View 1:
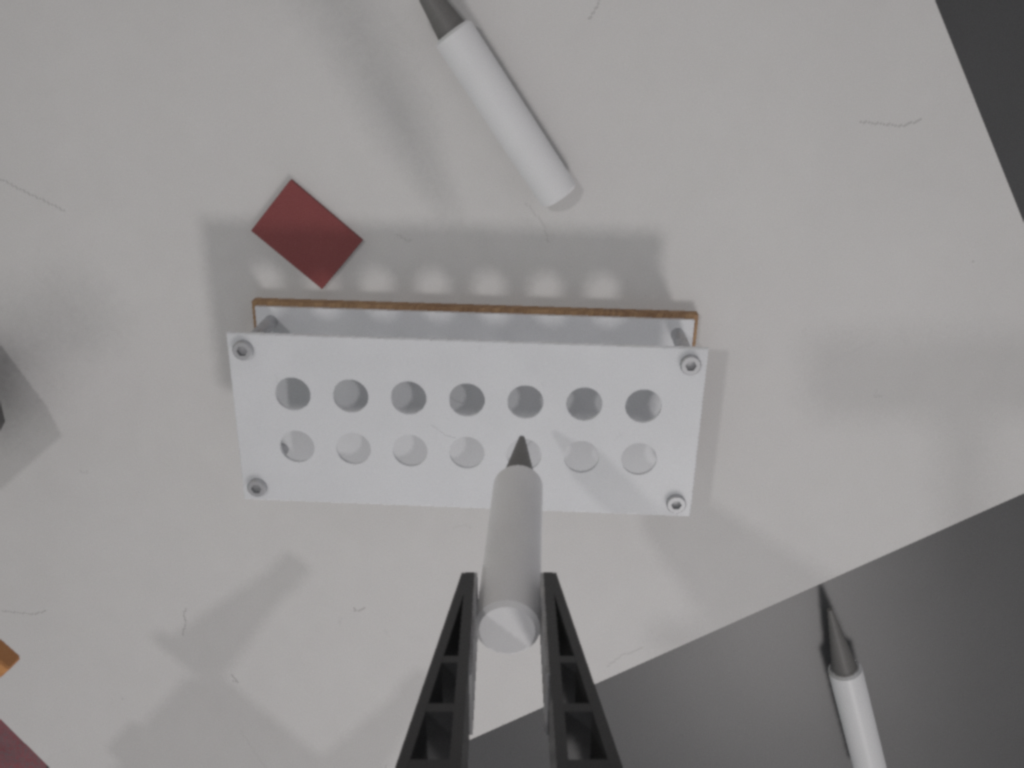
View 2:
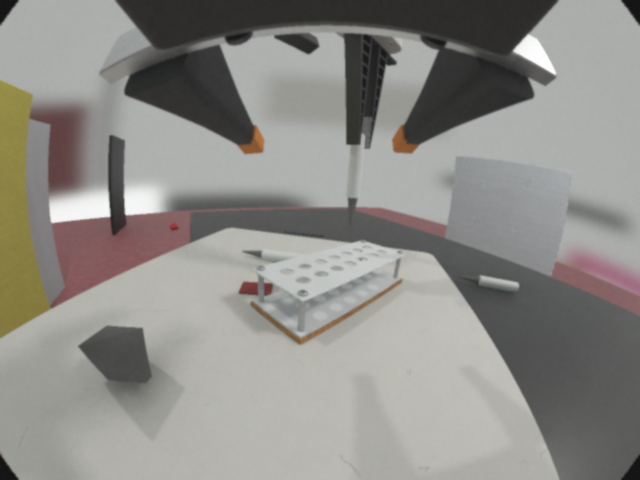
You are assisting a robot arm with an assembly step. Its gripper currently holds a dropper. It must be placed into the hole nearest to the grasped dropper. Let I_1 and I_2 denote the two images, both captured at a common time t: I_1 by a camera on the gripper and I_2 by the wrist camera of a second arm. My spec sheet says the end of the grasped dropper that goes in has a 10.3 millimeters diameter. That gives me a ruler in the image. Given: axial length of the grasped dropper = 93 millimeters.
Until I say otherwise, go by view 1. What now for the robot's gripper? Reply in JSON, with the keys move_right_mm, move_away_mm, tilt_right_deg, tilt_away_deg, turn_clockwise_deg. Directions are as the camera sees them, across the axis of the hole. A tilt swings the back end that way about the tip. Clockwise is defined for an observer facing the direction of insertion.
{"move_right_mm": 0.3, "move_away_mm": -0.4, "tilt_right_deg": 0, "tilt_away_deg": 0, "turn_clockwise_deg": 0}
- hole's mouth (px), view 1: (525, 402)
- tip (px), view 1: (521, 438)
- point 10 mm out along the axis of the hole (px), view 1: (524, 414)
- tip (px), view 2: (349, 227)
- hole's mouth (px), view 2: (346, 253)
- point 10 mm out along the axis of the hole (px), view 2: (347, 244)
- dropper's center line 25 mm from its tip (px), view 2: (352, 202)
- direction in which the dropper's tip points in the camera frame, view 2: [-0.07, 0.96, 0.27]
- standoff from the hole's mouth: 28 mm
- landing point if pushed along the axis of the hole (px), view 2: (346, 253)
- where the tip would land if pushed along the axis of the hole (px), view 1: (524, 403)
